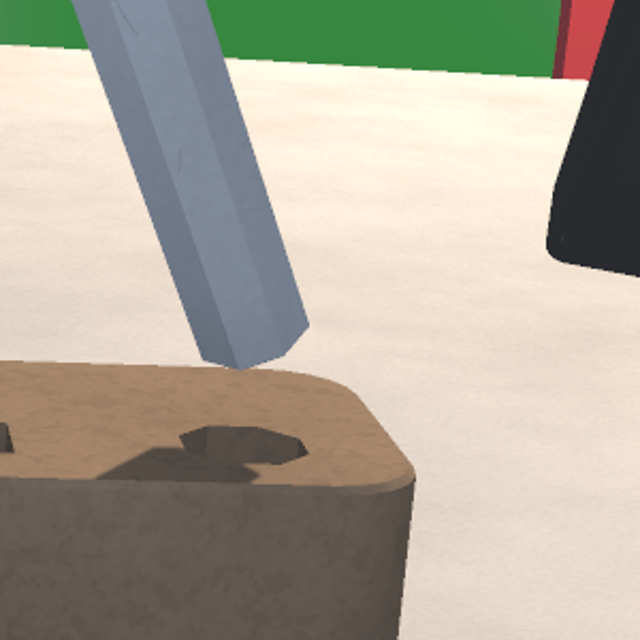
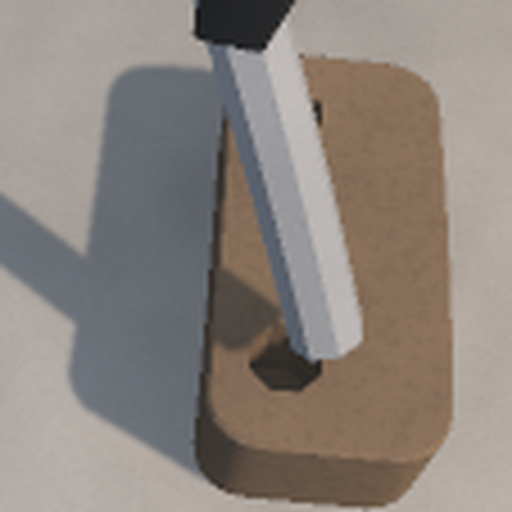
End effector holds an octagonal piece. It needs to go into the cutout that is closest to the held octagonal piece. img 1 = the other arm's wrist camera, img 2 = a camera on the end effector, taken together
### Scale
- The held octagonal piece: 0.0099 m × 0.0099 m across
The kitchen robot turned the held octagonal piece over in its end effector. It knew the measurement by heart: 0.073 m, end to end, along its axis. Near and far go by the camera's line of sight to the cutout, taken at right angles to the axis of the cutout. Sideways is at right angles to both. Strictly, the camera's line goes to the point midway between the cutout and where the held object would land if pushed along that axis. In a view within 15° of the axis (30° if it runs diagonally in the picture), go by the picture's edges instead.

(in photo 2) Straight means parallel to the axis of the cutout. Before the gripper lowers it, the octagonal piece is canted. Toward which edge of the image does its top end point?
Left
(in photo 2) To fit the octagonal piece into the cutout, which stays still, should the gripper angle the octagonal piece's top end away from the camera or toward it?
Angle the top end 18.4 degrees toward the camera.
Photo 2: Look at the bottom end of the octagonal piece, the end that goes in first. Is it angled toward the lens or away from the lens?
toward
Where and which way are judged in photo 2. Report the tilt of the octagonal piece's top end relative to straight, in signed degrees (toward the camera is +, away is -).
-18.4°
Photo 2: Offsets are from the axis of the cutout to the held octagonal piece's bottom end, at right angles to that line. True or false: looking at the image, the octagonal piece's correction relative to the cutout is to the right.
False
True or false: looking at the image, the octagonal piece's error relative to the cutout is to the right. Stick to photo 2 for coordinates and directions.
True
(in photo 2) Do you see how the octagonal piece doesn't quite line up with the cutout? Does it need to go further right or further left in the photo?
It needs to go further left.
